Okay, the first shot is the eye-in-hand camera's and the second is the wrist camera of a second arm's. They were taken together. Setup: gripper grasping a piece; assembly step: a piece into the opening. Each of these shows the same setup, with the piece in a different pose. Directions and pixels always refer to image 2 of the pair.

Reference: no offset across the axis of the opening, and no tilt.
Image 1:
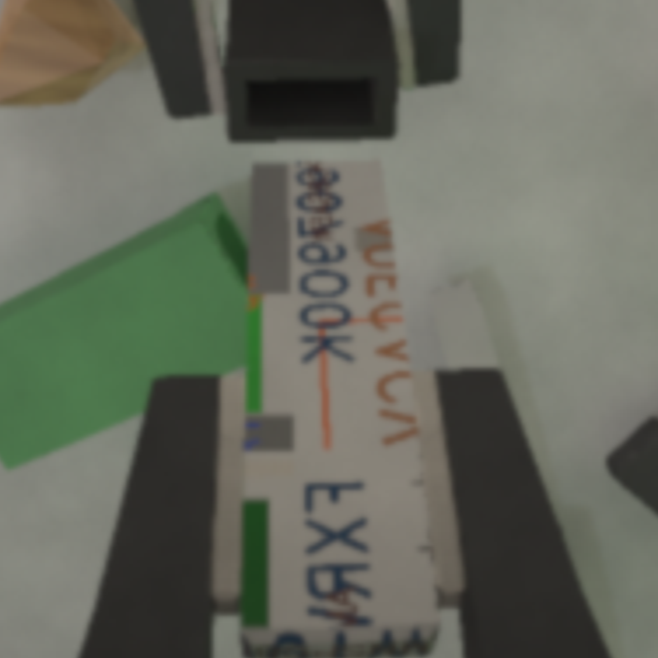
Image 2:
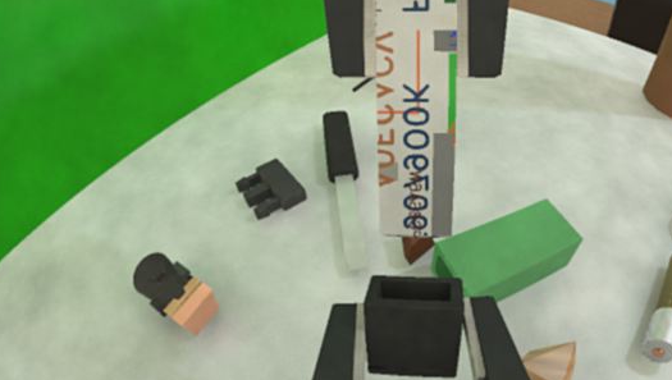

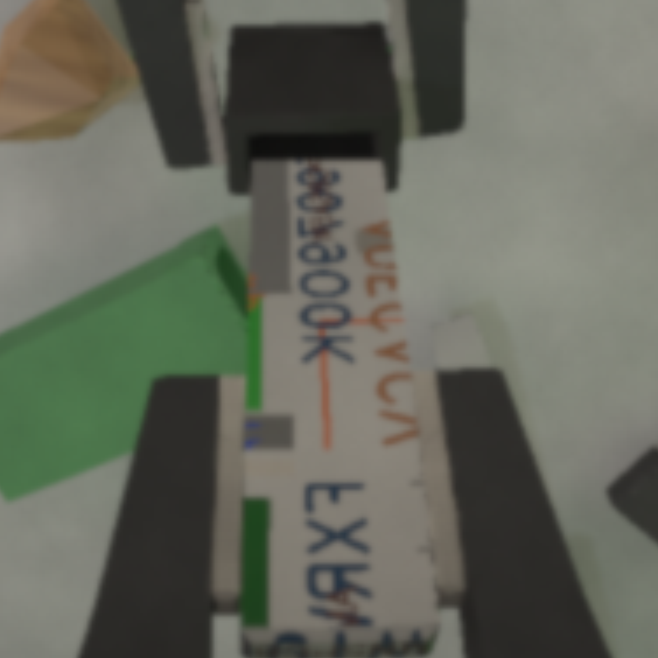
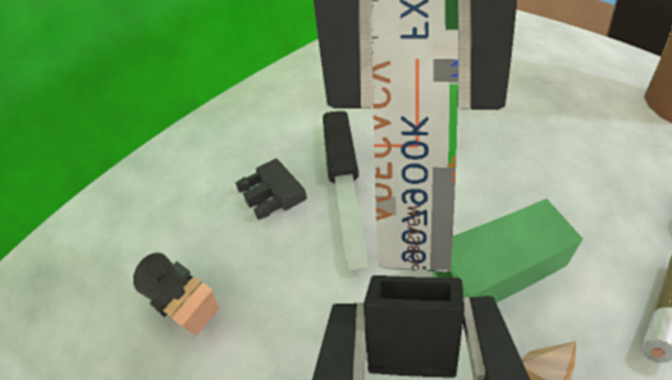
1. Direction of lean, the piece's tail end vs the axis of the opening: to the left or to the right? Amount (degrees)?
0°
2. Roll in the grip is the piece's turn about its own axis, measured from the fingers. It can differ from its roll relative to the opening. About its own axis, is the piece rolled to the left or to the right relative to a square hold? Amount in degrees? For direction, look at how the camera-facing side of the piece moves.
Left, 1°
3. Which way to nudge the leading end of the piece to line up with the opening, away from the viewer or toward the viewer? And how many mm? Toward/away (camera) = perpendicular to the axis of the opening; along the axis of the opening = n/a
Away, 5.0 mm
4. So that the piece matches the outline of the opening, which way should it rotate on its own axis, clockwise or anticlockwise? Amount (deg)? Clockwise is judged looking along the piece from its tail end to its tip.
Anticlockwise, 1°
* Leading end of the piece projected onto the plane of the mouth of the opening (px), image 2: [414, 302]

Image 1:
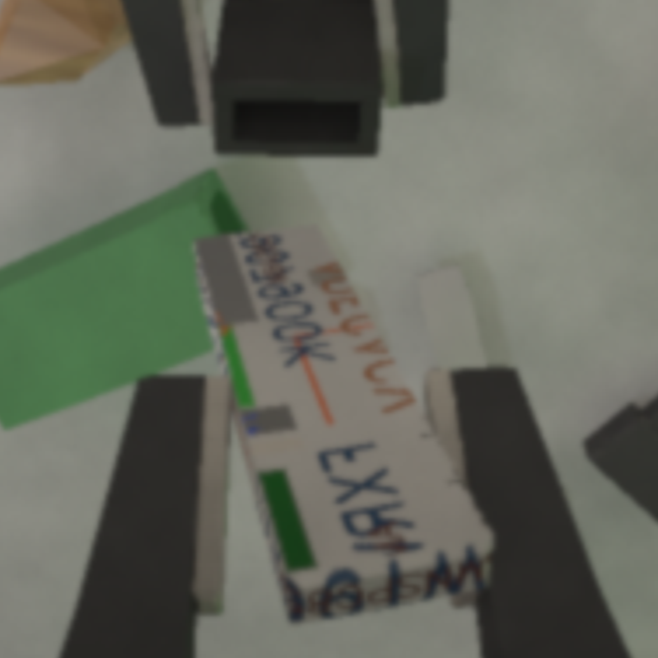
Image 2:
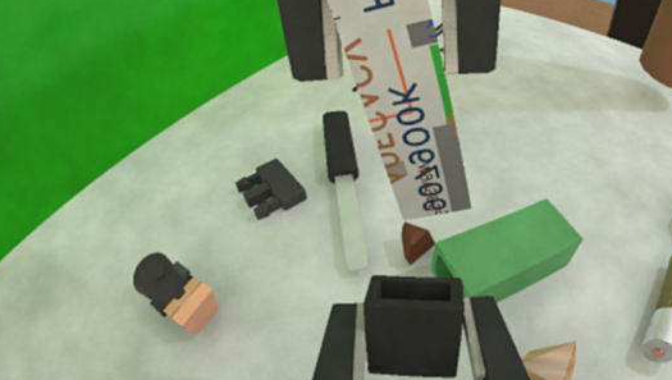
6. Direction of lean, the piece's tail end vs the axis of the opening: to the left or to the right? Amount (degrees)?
Left, 12°
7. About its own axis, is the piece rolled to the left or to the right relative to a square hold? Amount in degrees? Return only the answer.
Right, 2°
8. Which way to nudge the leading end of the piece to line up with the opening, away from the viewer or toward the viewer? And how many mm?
Toward, 4.6 mm
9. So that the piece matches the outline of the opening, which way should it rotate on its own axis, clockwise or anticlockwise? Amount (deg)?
Clockwise, 1°
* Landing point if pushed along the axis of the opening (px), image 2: [434, 281]
